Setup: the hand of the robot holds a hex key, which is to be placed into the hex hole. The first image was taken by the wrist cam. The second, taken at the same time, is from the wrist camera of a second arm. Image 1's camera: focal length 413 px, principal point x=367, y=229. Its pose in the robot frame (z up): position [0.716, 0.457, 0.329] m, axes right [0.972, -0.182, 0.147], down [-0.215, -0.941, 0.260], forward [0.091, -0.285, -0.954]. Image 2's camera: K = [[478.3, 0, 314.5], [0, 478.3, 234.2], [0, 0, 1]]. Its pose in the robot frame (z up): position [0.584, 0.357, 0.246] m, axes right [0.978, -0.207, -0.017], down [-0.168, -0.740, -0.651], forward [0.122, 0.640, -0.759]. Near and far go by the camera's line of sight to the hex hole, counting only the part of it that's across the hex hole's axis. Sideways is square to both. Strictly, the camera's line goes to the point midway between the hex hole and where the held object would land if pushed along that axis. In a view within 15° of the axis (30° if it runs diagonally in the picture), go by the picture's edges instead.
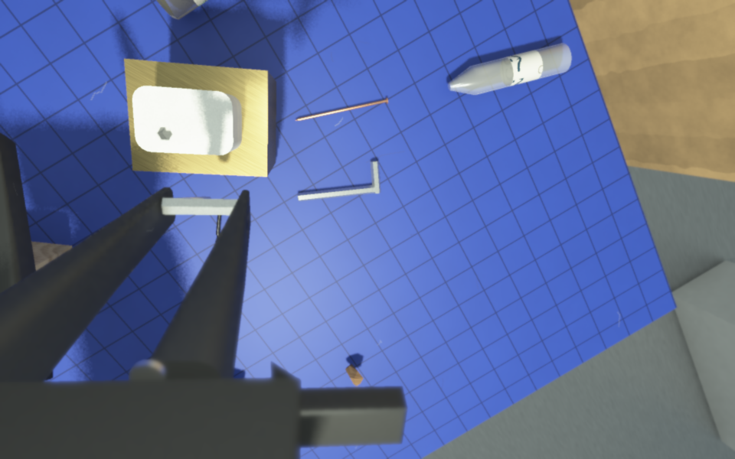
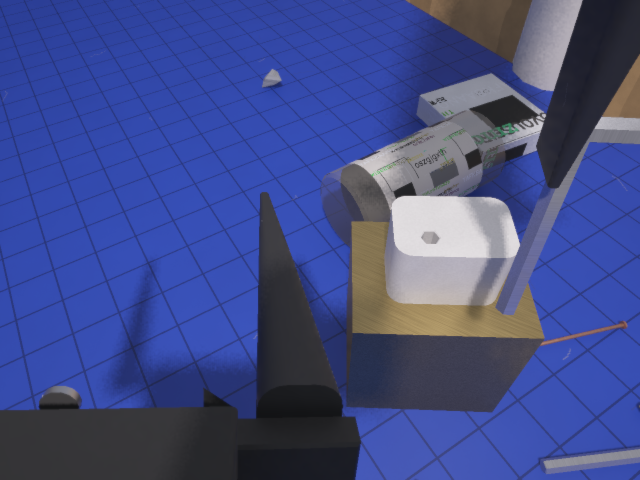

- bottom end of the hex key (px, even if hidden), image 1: x=206, y=202
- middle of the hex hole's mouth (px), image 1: x=164, y=133
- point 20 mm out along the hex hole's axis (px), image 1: x=150, y=135
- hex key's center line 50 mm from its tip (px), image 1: x=183, y=205
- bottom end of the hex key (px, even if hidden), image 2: x=505, y=308
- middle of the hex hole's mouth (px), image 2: x=430, y=236
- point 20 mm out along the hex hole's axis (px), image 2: x=440, y=199
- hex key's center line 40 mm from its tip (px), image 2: x=547, y=208
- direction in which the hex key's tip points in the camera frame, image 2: [-0.03, 0.77, 0.63]
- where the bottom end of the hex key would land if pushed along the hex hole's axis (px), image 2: x=502, y=314
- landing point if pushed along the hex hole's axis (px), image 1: x=208, y=200

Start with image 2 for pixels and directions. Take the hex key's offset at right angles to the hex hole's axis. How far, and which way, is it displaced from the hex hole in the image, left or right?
31.3 mm right

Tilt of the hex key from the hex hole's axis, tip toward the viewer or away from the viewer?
toward

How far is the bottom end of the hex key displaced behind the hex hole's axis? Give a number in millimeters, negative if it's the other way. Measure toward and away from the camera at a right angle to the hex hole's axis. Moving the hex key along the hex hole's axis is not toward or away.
-21.9

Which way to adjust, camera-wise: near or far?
Far.

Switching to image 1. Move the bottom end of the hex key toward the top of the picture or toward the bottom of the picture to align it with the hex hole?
up

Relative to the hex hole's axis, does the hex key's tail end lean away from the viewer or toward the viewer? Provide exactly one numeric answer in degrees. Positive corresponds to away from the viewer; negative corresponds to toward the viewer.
-6.6

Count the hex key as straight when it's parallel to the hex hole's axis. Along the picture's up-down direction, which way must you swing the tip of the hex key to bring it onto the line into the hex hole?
Upward
